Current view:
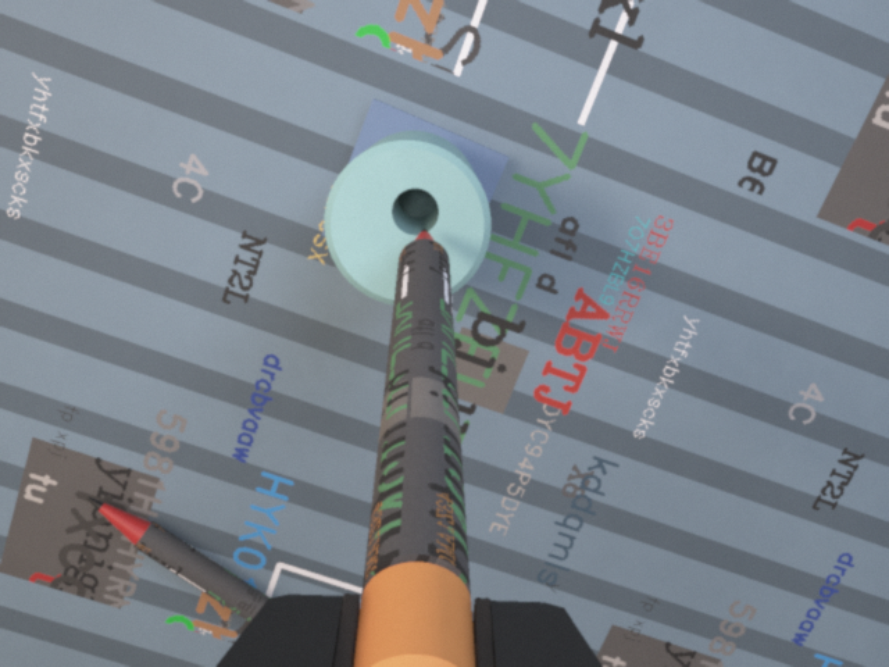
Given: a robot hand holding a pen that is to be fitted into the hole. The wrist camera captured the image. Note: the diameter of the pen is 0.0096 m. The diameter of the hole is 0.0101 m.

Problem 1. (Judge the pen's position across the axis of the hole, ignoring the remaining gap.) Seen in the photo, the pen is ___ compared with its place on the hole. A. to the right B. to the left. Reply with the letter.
A

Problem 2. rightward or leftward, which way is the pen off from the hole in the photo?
rightward

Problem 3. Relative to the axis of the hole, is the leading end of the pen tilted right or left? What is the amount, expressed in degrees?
0°

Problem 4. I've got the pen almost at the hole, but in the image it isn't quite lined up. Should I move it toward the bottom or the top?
top

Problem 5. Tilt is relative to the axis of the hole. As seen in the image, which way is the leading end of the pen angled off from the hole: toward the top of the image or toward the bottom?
top

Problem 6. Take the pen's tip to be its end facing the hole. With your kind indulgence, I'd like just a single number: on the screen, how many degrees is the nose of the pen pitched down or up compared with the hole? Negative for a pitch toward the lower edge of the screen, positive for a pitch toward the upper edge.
+8°
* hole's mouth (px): x=415, y=211
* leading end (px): x=424, y=230
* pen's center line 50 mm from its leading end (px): x=422, y=327
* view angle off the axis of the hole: 8°
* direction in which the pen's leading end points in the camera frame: [-0.02, -0.41, 0.91]

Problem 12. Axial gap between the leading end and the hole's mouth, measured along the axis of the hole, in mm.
Hard to tell from nearly end-on: roughly 0 to 11 mm. A look from the side would settle it.
